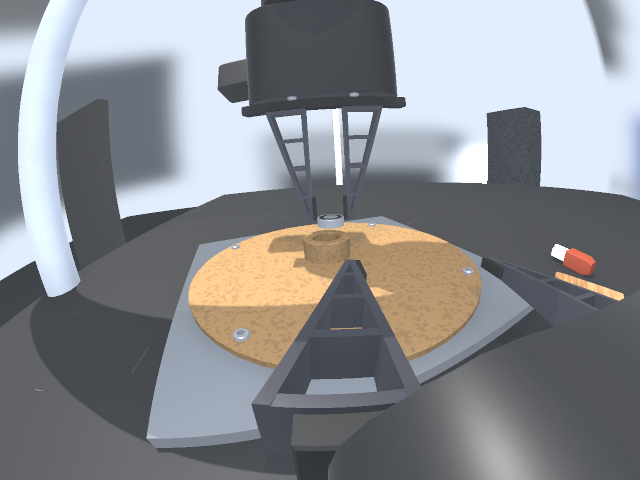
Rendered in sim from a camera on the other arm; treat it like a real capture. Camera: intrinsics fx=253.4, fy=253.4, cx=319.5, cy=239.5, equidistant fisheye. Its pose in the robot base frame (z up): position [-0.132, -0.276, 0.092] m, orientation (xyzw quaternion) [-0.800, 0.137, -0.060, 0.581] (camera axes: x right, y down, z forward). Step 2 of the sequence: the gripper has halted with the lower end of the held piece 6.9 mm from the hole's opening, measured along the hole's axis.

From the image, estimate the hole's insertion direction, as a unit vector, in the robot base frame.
[0.00, 0.00, -1.00]

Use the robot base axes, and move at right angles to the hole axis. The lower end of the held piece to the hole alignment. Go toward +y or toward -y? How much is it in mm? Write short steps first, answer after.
Move to the right ≈ -3.5 mm, along [0.95, -0.31, 0.00]
Move further from the camera ≈ -2.8 mm, along [0.31, 0.95, 0.00]
y: -3.5 × -0.31 + -2.8 × 0.95 = -1.6 mm
Answer: 1.6 mm -y

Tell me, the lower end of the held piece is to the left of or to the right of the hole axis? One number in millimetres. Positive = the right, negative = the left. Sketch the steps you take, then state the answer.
Bottom at (330, 224), hole at (326, 236)
Gap along the axis ≈ 6.9 mm
Pushed straight in, it lands at (331, 234)
Its miss has a component of 5.2 px to the right
Scale that way ≈ 1.5 px/mm
Offset = 5.2 / 1.5 = 3.5 mm
Answer: 3.5

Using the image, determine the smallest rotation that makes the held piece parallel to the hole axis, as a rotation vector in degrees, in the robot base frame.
[0, 0, 0]

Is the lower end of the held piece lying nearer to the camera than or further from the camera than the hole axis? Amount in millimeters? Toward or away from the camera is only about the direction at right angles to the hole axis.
2.8 mm further

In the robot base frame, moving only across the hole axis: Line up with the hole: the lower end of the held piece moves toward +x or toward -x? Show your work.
Move to the right ≈ -3.5 mm, along [0.95, -0.31, 0.00]
Move further from the camera ≈ -2.8 mm, along [0.31, 0.95, 0.00]
x: -3.5 × 0.95 + -2.8 × 0.31 = -4.2 mm
Answer: -x

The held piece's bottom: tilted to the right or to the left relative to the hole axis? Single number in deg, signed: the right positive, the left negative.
0

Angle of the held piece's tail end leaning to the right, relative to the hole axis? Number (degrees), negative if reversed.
0

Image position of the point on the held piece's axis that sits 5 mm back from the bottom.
(330, 217)

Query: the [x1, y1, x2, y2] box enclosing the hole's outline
[312, 232, 340, 241]

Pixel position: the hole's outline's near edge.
(326, 241)

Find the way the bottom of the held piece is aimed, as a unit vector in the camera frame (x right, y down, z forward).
[0.06, 0.95, 0.32]

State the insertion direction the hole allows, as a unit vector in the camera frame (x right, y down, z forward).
[0.06, 0.95, 0.32]

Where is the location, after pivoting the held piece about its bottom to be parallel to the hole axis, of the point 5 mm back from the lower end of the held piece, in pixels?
(330, 217)

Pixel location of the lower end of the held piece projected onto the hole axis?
(325, 226)

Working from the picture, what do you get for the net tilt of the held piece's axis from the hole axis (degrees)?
0

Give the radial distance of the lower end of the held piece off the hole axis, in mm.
4.5
